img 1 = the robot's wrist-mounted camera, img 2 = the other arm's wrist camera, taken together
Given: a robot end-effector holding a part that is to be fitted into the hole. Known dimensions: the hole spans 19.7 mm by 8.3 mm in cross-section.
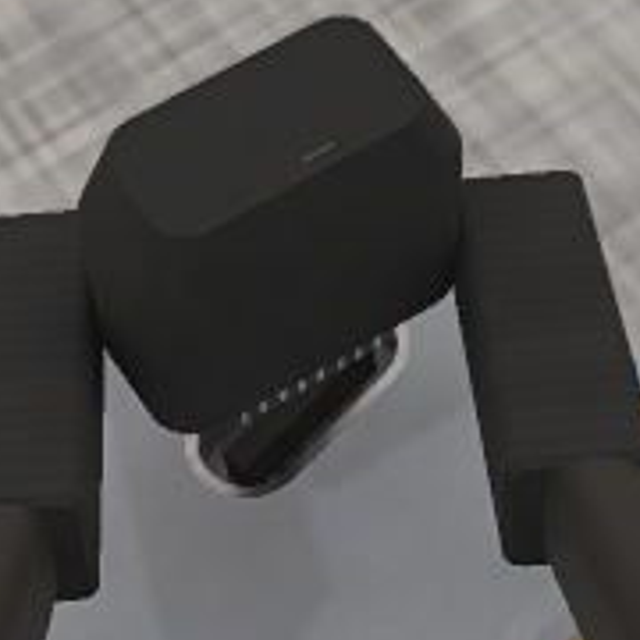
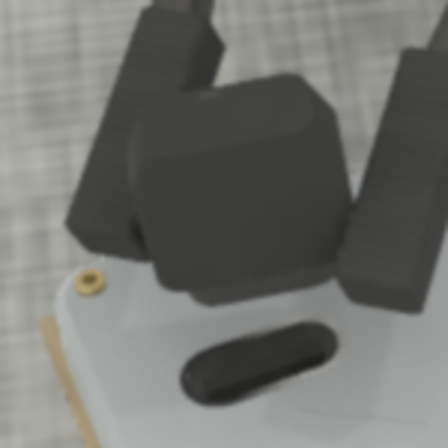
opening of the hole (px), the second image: (263, 360)
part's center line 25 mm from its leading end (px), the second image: (229, 130)
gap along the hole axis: 12.7 mm
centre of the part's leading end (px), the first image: (283, 349)
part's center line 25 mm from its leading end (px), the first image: (267, 146)
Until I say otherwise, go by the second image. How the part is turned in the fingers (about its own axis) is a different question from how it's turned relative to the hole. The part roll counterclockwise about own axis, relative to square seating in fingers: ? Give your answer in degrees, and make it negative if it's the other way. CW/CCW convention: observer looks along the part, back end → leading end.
28
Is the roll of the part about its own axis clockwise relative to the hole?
yes
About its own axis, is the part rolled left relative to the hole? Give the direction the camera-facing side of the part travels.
yes
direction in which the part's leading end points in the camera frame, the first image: [0.06, 0.51, 0.86]
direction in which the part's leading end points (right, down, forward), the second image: [0.12, 0.72, 0.68]
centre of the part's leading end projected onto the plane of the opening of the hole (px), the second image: (274, 343)
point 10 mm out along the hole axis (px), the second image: (255, 306)
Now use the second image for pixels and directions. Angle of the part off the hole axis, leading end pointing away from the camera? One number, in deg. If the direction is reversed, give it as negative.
1
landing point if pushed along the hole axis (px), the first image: (296, 425)
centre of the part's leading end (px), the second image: (264, 274)
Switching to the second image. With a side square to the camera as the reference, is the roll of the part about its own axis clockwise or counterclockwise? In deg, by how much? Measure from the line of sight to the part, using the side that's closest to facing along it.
clockwise, 4°
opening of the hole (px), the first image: (297, 391)
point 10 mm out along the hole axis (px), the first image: (287, 331)
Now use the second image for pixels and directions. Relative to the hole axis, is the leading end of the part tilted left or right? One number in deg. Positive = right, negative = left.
4
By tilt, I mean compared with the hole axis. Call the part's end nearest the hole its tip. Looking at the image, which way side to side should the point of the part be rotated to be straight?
Left
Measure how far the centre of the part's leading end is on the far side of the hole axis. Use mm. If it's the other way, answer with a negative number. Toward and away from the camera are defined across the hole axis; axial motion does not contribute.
2.5
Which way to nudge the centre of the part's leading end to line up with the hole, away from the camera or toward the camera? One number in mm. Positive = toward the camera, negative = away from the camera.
2.5
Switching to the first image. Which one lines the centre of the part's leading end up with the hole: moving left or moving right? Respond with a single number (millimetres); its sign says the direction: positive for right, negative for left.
0.6
